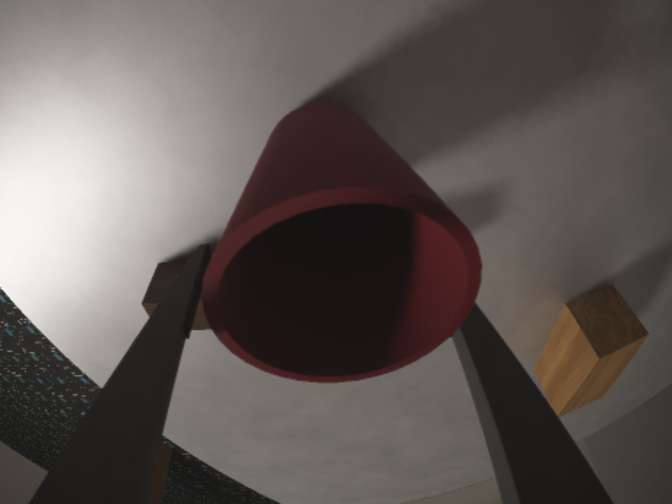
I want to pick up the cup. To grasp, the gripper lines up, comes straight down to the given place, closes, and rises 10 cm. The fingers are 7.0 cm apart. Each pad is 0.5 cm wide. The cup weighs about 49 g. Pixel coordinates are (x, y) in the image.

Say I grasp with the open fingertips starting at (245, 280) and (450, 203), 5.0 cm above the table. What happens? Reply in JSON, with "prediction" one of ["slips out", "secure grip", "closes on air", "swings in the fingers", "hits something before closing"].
{"prediction": "secure grip"}
